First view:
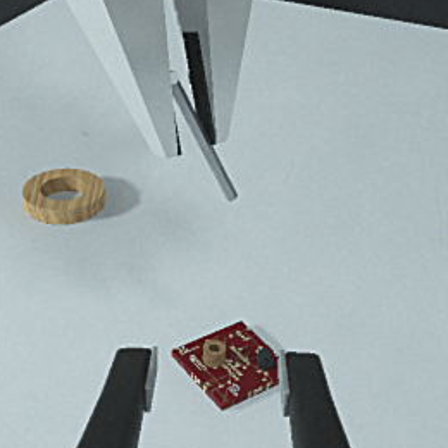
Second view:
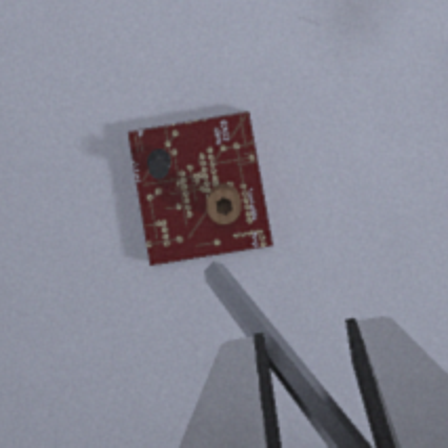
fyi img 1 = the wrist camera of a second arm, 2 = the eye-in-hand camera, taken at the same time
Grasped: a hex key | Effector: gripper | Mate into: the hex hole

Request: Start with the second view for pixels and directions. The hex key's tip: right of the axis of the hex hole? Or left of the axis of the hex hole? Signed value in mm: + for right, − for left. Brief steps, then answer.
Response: Tip at [213, 271], hex hole at [223, 206]
Gap along the axis ≈ 55.5 mm
Pushed straight in, it lands at [217, 175]
Its miss has a component of 6.1 px left
Scale that way ≈ 4.97 px/mm
Offset = 6.1 / 4.97 = 1.2 mm
Answer: -1.2
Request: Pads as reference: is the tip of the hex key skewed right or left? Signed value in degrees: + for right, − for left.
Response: -21
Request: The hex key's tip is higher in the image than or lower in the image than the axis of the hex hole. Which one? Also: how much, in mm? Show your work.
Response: Tip at [213, 271], hex hole at [223, 206]
Gap along the axis ≈ 55.5 mm
Pushed straight in, it lands at [217, 175]
Its miss has a component of 31.1 px up in the image
Scale that way ≈ 5.04 px/mm
Offset = 31.1 / 5.04 = 6.2 mm
Answer: 6.2 mm higher
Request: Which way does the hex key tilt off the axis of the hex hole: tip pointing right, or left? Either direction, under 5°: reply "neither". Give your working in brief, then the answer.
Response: Tip at [213, 271]
30 mm back along its center line: [336, 429]
If it were straight, that would be at [209, 387]
The difference has a component of 128.5 px right
At about 10.88 px/mm, that's 128.5 / 10.88 = 11.8 mm
Its back end leans asin(11.8 / 30) = 23° that way, so its tip points left
Answer: Left
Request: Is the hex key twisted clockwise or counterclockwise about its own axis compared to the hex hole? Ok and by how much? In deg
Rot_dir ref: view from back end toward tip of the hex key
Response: Can't tell exactly from this view: somewhere between 11° clockwise and 21° counterclockwise. I'd look again from closer, or from another side.
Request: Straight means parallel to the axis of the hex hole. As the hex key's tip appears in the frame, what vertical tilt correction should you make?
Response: Tip tilted down
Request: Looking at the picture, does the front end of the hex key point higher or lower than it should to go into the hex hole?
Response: higher
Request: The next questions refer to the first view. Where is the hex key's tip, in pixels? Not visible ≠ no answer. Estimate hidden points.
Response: [232, 198]
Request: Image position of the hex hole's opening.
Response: [214, 347]
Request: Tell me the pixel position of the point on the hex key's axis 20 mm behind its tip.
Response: [200, 135]
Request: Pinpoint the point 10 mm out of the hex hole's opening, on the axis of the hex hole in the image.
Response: [215, 321]
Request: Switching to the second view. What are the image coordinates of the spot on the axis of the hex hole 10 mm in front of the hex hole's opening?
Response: [223, 220]
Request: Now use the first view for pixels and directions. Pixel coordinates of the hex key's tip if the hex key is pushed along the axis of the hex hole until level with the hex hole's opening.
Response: [226, 359]
